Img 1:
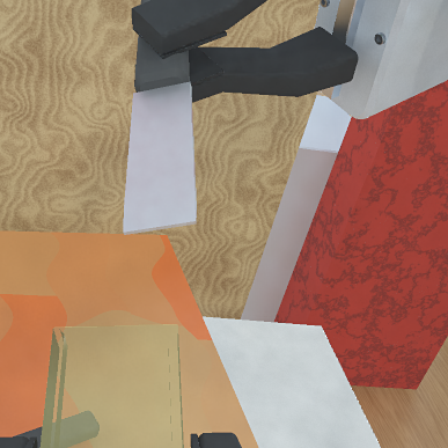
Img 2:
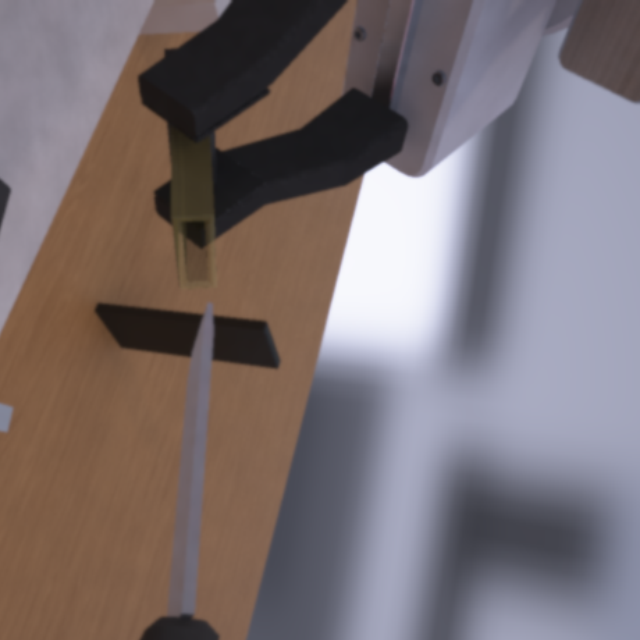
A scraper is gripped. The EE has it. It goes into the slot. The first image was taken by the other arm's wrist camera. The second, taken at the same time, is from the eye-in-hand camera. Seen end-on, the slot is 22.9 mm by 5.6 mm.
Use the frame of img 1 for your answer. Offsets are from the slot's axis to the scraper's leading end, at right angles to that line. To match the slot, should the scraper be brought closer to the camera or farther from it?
Farther
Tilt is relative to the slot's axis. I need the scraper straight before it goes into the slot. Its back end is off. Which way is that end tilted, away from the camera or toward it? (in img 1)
Away from the camera.
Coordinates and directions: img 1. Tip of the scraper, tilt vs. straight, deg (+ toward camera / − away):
5°
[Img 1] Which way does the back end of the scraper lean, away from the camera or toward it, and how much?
Away from the camera, 5 degrees.
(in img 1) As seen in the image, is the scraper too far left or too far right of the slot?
Too far right
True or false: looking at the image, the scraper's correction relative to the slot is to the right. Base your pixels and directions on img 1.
False
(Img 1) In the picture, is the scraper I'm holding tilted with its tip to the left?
Yes
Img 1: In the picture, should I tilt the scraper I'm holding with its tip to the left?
No
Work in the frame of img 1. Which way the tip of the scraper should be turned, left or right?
It should be turned to the right.
